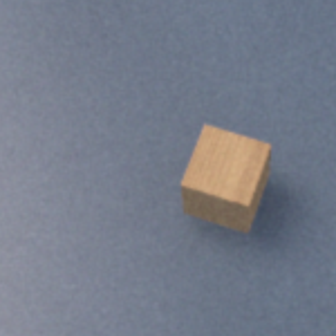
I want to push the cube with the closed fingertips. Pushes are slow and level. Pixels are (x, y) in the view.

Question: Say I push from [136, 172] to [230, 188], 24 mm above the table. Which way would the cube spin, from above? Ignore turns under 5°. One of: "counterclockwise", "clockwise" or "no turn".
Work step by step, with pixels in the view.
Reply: In the view, it goes mostly right.
The center of mass is at [226, 179]. Projected to the push's height, it's at [226, 169].
The push's line passes below the center of mass.
Pushing right, below the center of mass, turns it counterclockwise.
Answer: counterclockwise
